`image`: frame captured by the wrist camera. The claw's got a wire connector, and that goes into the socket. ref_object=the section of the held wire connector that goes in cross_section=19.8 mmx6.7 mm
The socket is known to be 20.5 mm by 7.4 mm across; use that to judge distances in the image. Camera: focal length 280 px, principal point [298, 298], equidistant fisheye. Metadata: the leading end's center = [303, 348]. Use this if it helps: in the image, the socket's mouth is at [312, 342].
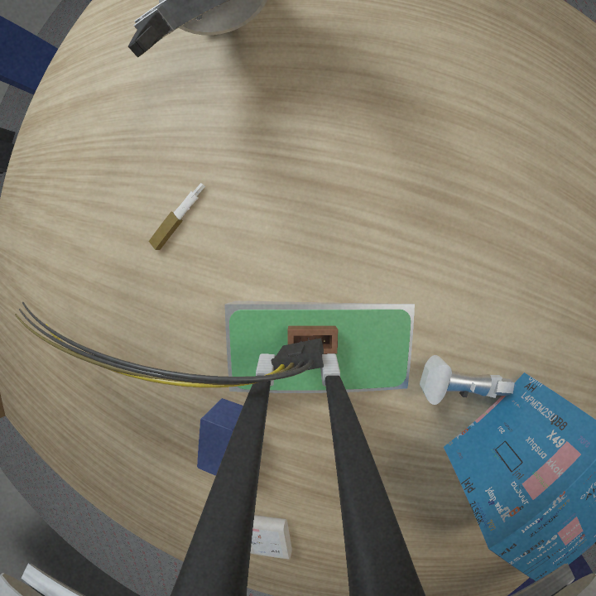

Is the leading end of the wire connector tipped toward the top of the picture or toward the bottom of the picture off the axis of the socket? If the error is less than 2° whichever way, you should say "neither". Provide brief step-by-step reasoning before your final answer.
Leading end at [303, 348]
20 mm back along its center line: [298, 360]
If it were straight, that would be at [304, 360]
The difference has a component of 0.0 px toward the top of the picture
At about 2.16 px/mm, that's 0.0 / 2.16 = 0.0 mm
Its tail end leans asin(0.0 / 20) = 0° that way
Answer: neither

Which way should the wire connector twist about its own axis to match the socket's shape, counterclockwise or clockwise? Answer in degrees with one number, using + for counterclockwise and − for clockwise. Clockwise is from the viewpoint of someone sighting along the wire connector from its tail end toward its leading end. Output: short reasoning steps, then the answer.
Across its leading end, its midline runs from [284, 351] to [322, 344]
Matched to the socket, that would run from [284, 347] to [322, 348]
So it's rolled about 13° counterclockwise
Answer: -13

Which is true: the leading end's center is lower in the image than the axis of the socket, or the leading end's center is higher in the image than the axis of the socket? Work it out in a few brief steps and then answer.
Leading end at [303, 348], socket at [312, 342]
Gap along the axis ≈ 8.0 mm
Pushed straight in, it lands at [303, 344]
Its miss has a component of 1.8 px toward the bottom of the picture
Scale that way ≈ 1.81 px/mm
Offset = 1.8 / 1.81 = 1.0 mm
Answer: lower

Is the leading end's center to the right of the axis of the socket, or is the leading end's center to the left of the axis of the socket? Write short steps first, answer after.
Leading end at [303, 348], socket at [312, 342]
Gap along the axis ≈ 8.0 mm
Pushed straight in, it lands at [303, 344]
Its miss has a component of 9.8 px left
Scale that way ≈ 1.88 px/mm
Offset = 9.8 / 1.88 = 5.2 mm
Answer: left

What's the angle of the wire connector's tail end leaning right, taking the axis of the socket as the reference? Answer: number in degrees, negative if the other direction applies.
-7

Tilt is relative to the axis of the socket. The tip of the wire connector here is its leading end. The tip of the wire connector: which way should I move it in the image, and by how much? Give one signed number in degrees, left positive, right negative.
7°

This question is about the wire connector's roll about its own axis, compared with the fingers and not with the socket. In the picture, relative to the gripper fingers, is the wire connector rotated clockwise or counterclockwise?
It's rotated counterclockwise.
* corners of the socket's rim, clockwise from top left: [293, 335], [332, 335], [331, 348], [293, 348]
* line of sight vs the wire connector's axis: 17°
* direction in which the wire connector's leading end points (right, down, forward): [0.13, -0.09, 0.99]
